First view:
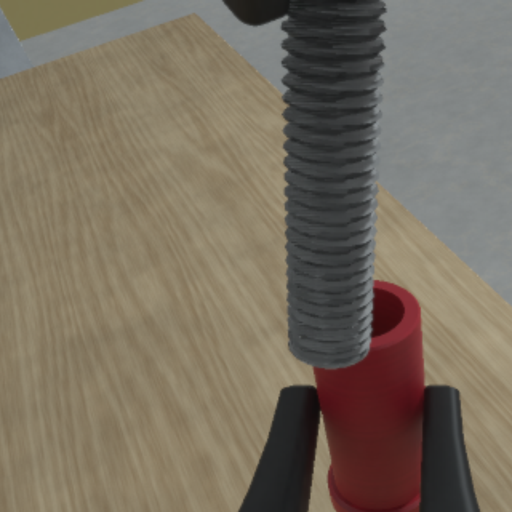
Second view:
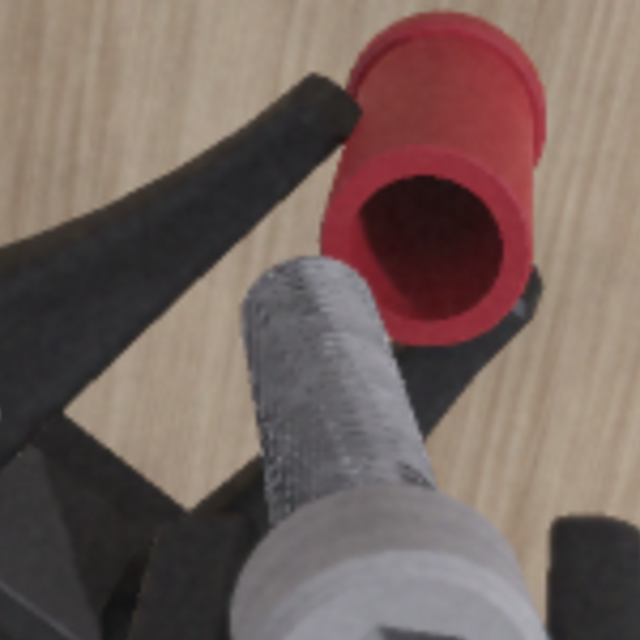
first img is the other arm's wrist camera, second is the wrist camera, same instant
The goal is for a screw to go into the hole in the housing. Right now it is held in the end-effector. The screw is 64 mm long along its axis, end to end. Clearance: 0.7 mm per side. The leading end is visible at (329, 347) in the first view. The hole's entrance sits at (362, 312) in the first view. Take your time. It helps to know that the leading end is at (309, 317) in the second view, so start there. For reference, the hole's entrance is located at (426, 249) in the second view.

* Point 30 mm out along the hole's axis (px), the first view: (339, 131)
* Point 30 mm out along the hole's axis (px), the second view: (406, 386)
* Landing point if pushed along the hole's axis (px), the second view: (312, 308)
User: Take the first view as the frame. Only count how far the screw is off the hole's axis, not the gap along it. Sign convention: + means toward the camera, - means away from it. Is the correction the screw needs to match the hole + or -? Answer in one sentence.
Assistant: The correction is -.
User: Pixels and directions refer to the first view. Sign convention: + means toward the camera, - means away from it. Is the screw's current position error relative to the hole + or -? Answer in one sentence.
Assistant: The error is +.
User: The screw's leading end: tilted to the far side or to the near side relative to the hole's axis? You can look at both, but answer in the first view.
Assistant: Near side
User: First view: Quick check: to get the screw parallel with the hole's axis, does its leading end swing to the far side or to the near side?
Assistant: Far side
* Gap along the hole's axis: 2.1 mm
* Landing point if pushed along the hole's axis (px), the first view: (331, 358)
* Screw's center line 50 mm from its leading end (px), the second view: (373, 585)
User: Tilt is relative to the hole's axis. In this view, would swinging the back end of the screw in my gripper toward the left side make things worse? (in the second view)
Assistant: No
